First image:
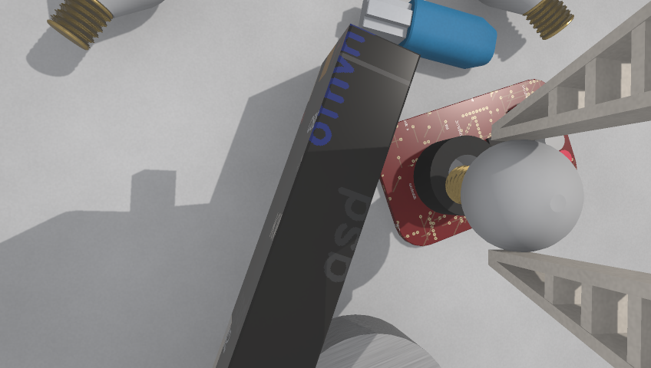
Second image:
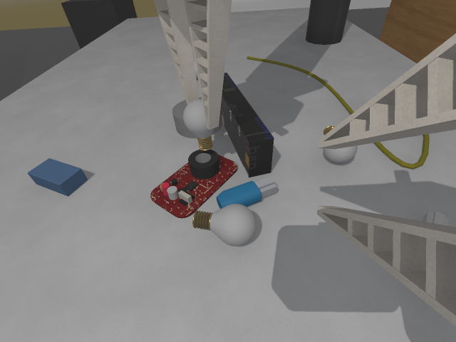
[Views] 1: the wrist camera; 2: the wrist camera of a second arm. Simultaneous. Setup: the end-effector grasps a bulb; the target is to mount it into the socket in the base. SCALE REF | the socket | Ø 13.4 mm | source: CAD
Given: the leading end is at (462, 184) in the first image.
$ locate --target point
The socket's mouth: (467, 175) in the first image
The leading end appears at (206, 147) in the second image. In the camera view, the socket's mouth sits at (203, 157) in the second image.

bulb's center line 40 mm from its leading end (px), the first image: (554, 202)
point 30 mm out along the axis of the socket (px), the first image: (529, 170)
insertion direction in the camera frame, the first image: [-0.21, 0.02, 0.98]
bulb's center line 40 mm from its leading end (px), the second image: (197, 101)
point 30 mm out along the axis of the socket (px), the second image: (198, 127)
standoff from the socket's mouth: 6.8 mm
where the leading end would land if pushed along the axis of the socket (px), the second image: (207, 153)
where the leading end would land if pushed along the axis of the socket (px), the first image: (451, 185)
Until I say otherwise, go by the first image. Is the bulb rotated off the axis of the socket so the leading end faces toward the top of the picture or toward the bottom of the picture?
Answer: up
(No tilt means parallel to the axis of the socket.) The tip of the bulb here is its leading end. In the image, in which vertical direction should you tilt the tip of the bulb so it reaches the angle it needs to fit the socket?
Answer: Down
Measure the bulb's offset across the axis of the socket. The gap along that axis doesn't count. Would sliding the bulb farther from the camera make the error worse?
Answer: No
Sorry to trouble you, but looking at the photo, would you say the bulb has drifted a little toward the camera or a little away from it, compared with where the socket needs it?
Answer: toward
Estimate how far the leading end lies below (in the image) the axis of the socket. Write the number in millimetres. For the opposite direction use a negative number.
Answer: 2.6
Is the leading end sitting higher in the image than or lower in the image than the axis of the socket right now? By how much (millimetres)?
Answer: lower, 2.6 mm
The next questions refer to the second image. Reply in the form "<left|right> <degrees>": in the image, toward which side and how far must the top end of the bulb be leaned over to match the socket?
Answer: right 2
